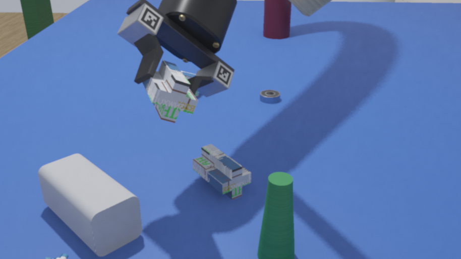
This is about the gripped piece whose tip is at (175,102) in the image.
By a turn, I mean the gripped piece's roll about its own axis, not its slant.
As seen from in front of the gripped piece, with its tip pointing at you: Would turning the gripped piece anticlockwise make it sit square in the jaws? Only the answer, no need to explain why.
No
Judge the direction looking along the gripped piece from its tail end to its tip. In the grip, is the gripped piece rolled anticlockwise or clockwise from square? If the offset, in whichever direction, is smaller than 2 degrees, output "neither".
Clockwise
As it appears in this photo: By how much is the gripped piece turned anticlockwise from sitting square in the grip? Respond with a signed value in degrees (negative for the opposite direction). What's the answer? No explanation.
17
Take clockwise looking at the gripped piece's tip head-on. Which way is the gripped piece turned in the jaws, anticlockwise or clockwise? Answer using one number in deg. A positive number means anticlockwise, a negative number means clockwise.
17
